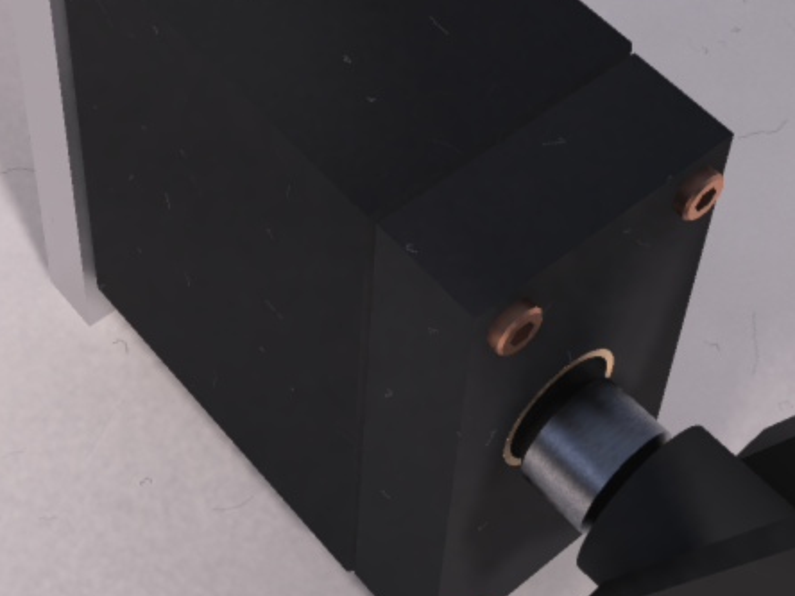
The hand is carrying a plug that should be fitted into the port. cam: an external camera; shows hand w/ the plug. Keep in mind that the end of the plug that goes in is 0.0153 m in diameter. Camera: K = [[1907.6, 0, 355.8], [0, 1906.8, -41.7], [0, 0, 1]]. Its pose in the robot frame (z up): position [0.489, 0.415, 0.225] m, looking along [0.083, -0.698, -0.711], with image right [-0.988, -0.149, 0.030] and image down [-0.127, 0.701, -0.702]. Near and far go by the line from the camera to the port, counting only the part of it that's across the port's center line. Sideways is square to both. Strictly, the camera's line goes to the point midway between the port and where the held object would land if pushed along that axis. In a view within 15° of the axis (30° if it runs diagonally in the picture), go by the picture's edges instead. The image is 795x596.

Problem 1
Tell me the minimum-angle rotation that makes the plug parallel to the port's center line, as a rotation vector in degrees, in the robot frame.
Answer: [1, 1, -3]
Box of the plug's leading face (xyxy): [520, 379, 583, 449]
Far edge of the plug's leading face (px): (561, 422)
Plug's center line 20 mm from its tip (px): (680, 534)

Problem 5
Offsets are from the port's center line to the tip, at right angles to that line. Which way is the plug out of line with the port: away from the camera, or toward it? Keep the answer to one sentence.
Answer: It is out of line toward the camera.

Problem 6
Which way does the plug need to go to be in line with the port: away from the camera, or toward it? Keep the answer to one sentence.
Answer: It needs to go away from the camera.

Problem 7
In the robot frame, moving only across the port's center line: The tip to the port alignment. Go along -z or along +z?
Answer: -z
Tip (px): (552, 414)
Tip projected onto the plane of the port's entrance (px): (550, 411)

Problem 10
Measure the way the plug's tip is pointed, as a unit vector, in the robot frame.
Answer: [0.78, -0.63, 0.03]

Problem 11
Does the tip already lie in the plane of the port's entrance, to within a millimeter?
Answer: Yes

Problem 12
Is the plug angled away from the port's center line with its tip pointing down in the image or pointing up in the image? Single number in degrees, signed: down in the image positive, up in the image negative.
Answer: 1

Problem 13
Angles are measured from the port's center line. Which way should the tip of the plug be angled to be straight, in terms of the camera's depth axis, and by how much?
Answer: Away from the camera, 3°

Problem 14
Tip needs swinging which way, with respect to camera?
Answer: Away from the camera.
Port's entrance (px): (559, 407)
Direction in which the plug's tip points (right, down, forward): [-0.67, -0.56, 0.48]
